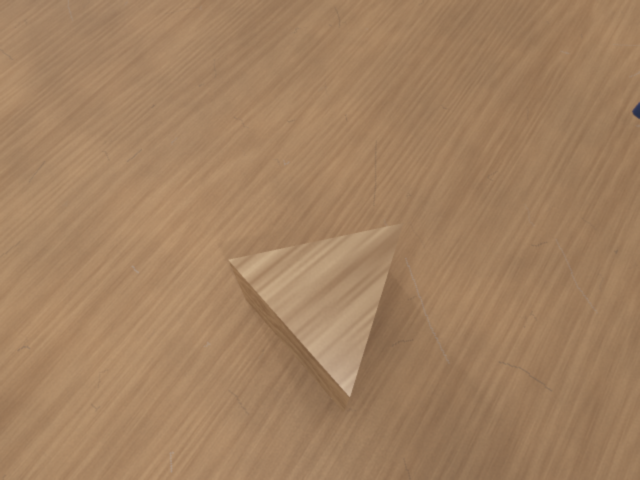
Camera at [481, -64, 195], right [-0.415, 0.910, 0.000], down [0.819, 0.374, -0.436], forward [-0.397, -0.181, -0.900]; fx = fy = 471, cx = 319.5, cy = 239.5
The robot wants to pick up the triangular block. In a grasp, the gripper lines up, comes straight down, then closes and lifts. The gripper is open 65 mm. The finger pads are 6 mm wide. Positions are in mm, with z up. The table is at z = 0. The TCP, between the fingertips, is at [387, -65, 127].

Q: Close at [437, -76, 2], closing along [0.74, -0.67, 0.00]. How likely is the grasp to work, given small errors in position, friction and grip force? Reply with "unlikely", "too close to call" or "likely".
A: too close to call
